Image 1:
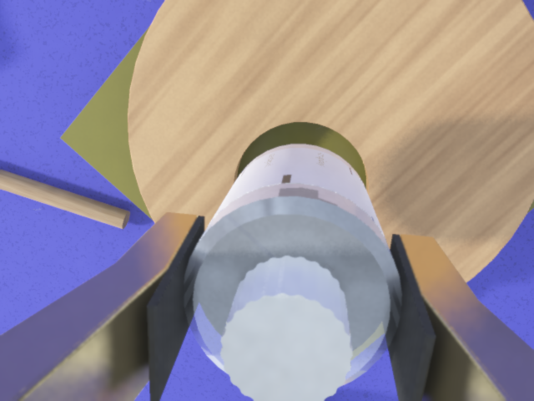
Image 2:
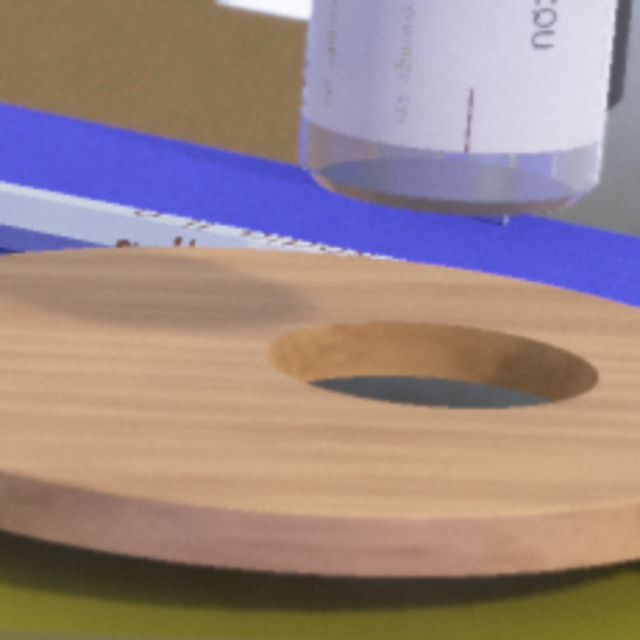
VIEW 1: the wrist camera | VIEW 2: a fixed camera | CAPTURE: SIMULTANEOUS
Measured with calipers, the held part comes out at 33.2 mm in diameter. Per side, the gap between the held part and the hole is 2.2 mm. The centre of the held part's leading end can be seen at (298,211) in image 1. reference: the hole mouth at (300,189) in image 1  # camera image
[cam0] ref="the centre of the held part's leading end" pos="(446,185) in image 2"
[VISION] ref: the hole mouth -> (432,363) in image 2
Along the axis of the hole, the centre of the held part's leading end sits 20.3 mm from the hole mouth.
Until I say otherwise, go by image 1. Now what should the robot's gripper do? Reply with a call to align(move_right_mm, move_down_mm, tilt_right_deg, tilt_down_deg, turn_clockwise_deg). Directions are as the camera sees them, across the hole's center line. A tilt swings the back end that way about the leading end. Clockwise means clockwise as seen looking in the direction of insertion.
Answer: align(-0.1, 0.0, 0, 0, 0)
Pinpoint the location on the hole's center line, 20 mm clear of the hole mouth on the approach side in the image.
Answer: (298,210)
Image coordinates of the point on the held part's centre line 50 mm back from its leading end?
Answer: (289,312)
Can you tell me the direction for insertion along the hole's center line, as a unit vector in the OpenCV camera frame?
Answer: [0.09, -0.27, 0.96]
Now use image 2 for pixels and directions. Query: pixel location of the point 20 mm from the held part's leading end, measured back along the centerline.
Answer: (462,5)
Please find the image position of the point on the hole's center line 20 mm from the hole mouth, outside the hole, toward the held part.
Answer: (447,188)
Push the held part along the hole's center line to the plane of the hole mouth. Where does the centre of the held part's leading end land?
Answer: (431,363)
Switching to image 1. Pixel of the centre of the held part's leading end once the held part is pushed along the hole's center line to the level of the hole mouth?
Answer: (300,189)
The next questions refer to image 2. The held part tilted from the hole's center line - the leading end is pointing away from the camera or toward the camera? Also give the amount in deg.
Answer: 0°
